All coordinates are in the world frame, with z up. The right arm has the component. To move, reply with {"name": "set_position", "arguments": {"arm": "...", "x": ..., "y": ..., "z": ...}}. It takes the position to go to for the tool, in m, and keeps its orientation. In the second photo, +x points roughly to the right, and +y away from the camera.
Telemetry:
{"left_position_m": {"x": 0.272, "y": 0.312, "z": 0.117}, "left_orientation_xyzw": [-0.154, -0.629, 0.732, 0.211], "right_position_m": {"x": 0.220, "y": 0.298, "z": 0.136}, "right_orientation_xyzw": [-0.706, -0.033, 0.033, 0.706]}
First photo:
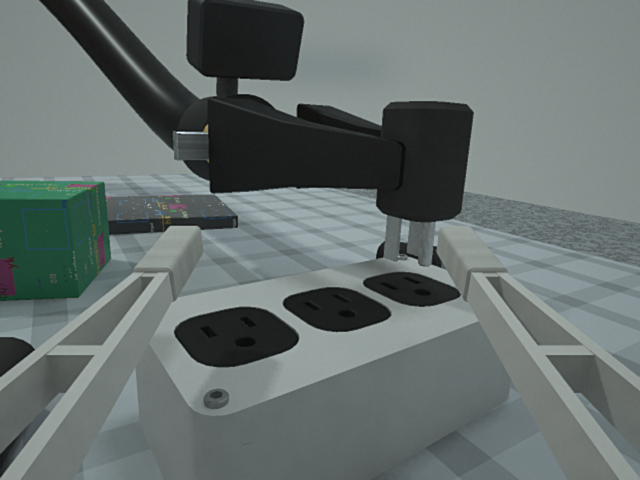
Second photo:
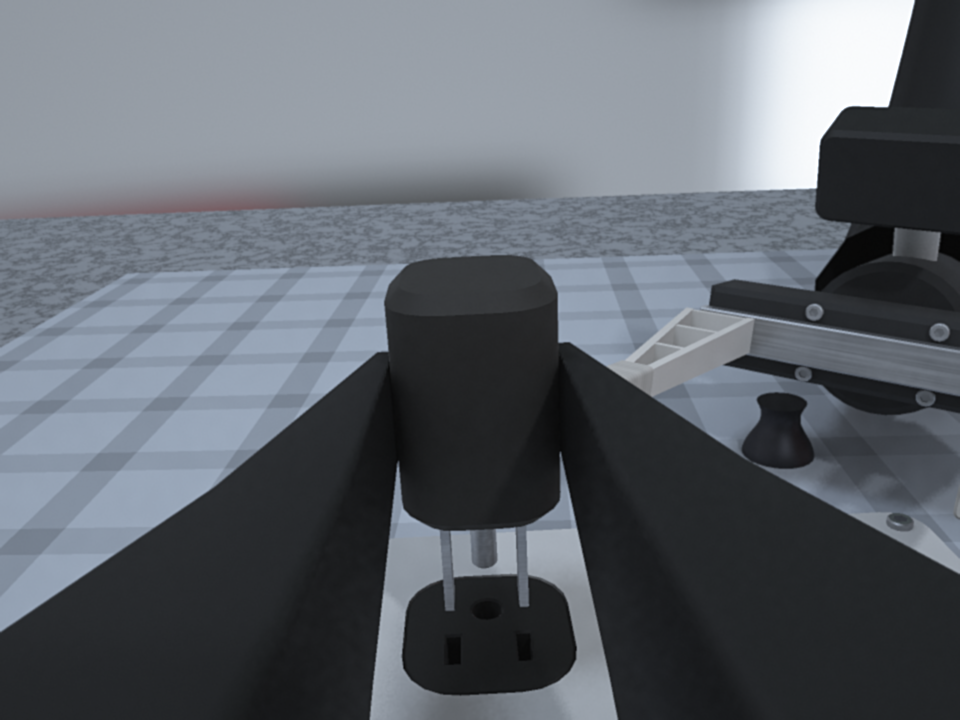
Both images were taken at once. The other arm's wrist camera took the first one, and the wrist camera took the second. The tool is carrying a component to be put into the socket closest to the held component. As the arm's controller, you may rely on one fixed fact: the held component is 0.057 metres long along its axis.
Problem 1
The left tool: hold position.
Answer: {"name": "set_position", "arguments": {"arm": "left", "x": 0.272, "y": 0.312, "z": 0.117}}

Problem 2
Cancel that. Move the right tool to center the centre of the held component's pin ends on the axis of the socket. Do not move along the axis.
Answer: {"name": "set_position", "arguments": {"arm": "right", "x": 0.220, "y": 0.298, "z": 0.136}}

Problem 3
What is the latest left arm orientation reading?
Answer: [-0.154, -0.629, 0.732, 0.211]
